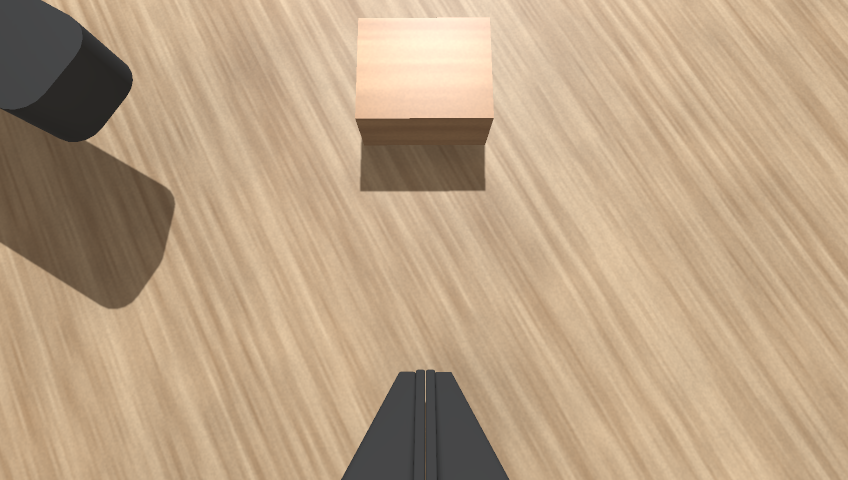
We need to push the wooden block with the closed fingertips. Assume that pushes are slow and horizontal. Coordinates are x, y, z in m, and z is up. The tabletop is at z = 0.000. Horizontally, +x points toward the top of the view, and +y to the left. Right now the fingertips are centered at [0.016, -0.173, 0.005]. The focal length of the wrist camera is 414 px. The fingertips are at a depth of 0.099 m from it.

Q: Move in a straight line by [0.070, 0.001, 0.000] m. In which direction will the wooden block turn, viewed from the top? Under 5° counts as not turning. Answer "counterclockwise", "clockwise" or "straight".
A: straight
